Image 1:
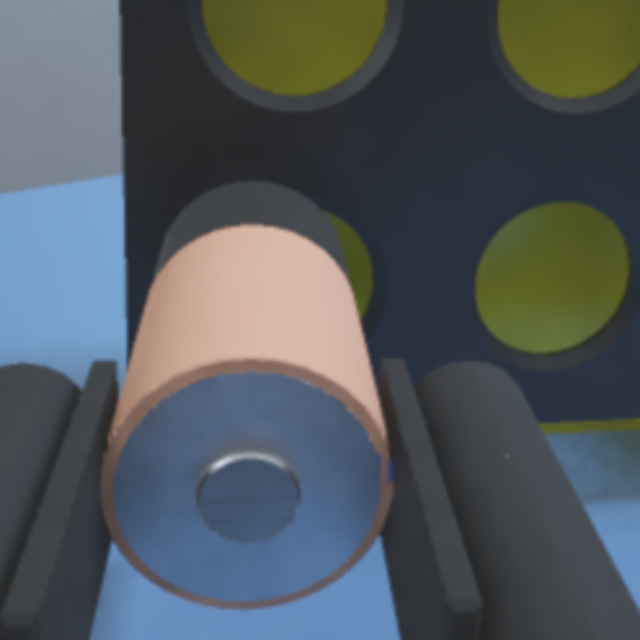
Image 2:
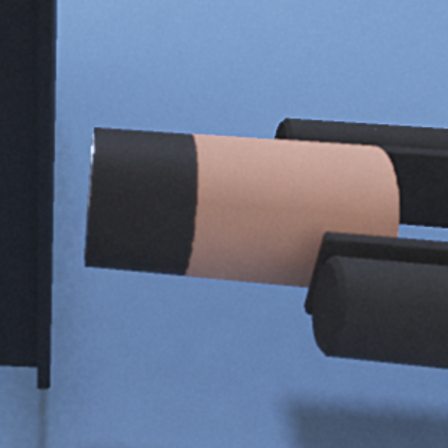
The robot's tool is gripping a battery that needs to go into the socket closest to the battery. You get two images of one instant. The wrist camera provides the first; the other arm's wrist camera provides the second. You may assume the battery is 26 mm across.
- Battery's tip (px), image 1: [252, 267]
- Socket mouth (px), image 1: [289, 290]
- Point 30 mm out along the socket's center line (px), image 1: [315, 389]
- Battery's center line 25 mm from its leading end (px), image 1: [251, 352]
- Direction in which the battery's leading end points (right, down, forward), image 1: [-0.08, -0.27, 0.96]
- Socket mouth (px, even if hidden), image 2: [52, 203]
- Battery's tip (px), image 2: [88, 196]
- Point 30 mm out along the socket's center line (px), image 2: [207, 207]
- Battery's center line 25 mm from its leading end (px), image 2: [226, 207]
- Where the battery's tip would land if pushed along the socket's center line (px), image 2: [53, 195]
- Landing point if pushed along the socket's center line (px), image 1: [249, 251]

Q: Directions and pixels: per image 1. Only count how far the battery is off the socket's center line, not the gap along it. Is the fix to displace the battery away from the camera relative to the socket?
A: Yes

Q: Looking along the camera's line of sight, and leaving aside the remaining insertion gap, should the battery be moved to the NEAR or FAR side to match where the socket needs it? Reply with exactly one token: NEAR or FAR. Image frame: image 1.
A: FAR

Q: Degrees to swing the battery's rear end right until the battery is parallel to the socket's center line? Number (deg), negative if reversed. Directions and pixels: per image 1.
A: +4

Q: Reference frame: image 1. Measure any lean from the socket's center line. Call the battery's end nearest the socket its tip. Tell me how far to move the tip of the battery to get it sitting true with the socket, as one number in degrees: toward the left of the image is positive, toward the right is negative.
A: 4°

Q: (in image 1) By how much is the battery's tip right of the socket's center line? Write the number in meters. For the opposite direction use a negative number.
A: -0.0046

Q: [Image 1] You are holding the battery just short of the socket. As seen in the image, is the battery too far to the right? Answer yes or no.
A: No

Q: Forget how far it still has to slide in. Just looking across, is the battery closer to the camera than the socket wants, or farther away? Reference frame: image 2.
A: closer

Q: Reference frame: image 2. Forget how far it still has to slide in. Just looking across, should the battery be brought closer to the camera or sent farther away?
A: farther away
